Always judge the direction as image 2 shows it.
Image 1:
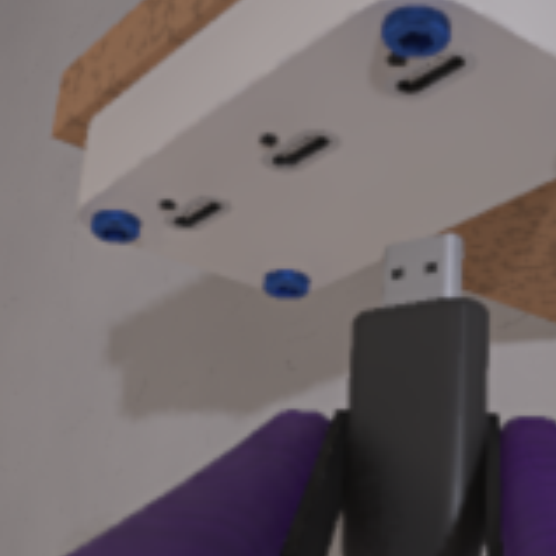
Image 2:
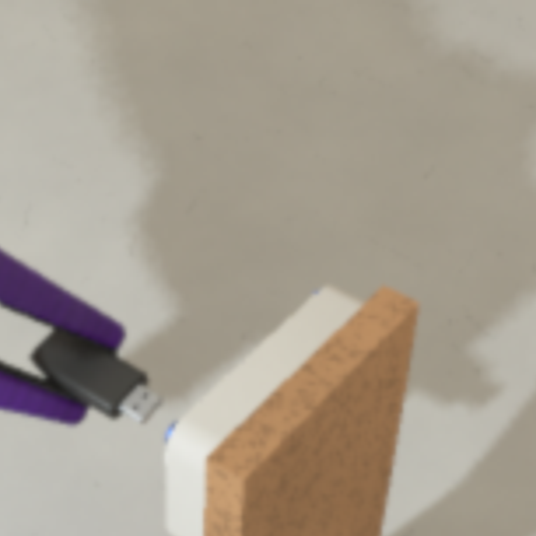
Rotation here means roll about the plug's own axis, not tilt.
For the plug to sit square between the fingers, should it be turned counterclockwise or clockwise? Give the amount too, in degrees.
Counterclockwise, 29°

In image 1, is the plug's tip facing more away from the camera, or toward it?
Away
